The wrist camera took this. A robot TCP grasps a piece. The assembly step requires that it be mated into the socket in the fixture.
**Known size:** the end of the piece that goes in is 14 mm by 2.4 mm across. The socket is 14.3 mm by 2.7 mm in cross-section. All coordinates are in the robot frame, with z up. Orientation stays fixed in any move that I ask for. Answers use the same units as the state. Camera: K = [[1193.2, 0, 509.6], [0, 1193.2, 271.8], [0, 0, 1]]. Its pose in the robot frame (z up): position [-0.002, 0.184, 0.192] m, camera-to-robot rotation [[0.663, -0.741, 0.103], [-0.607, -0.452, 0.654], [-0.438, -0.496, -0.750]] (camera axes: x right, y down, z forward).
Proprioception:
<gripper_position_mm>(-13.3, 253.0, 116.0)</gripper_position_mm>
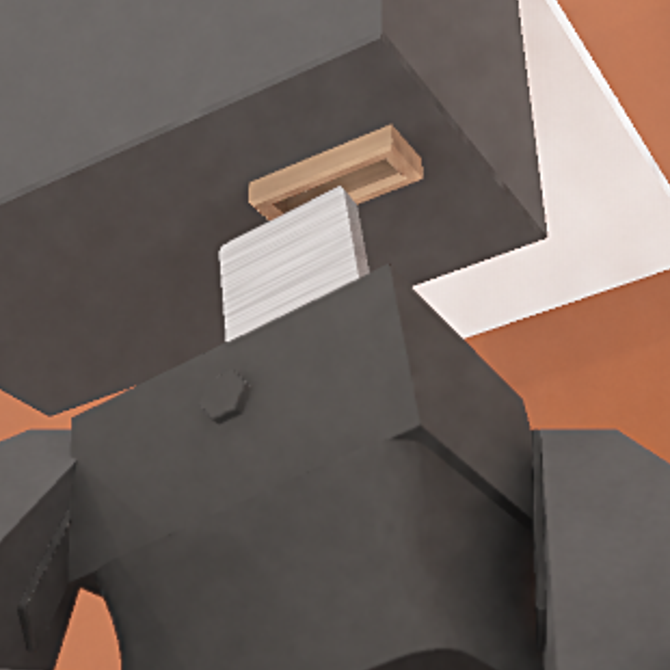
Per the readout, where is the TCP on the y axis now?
253.0
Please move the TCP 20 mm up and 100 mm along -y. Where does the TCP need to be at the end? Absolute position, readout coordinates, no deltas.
(-13.3, 153.0, 136.0)
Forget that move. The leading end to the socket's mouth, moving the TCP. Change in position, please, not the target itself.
(5.9, 9.5, -10.0)
